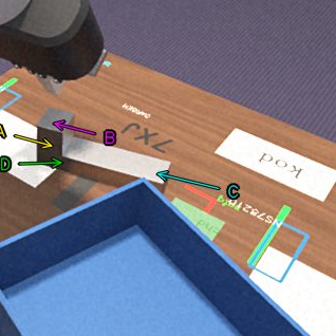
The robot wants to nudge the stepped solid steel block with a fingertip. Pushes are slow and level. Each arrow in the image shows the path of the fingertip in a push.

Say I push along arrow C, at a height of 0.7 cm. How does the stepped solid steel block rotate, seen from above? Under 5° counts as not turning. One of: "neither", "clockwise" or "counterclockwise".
neither

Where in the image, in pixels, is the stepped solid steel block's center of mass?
(90, 154)

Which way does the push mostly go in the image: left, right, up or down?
left

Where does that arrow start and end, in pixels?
From (218, 188) to (158, 173)
